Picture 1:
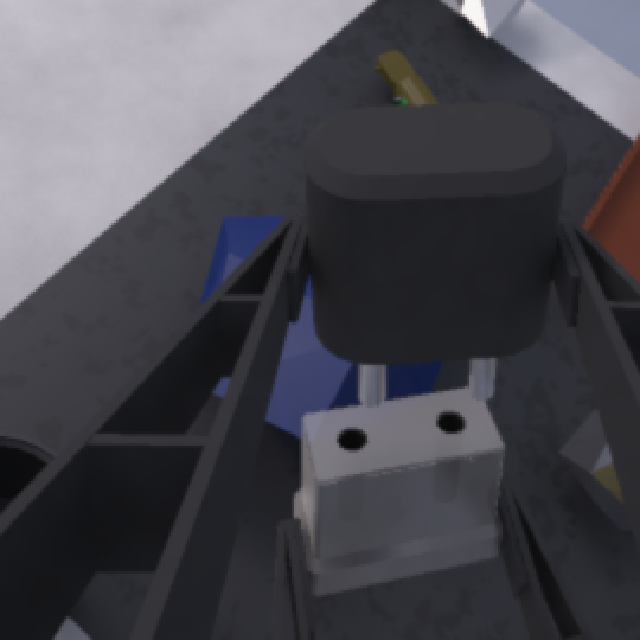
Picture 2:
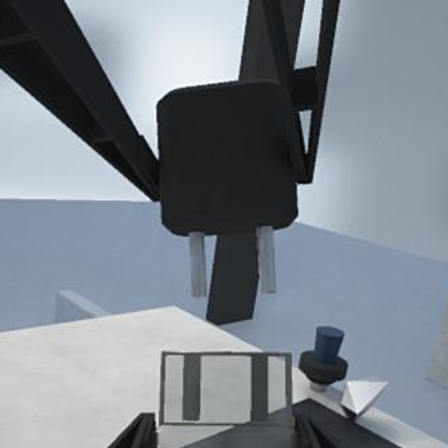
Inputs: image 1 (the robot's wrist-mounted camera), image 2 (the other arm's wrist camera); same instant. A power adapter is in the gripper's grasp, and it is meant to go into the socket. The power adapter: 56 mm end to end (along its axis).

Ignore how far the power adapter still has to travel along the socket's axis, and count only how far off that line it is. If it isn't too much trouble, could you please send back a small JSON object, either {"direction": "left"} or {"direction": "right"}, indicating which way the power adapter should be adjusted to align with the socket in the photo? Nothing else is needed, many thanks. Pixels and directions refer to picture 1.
{"direction": "left"}
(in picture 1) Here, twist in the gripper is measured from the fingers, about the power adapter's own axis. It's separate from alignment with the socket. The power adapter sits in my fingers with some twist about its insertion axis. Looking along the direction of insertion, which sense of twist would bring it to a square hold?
Clockwise
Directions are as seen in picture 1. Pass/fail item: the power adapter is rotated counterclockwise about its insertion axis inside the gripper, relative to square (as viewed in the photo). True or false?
True
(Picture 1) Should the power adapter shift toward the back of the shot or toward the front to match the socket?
Toward the back
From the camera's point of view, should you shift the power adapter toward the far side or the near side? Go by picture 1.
The far side
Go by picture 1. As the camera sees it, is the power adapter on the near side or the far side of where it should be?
the near side
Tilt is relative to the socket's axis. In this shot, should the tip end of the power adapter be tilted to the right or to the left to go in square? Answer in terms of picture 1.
It should be tilted to the left.
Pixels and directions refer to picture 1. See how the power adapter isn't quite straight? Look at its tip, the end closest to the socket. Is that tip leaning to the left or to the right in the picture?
Right
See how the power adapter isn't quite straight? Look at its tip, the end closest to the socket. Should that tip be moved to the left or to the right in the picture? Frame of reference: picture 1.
Left
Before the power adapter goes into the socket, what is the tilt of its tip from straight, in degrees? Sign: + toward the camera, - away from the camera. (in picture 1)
-7.4°
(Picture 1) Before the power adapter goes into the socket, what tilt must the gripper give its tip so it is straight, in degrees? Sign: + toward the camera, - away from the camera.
+7.4°
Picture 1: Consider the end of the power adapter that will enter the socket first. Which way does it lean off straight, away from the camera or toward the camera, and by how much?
Away from the camera, 7.4°
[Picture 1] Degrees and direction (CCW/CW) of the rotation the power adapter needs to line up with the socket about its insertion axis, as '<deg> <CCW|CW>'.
10.1 CCW
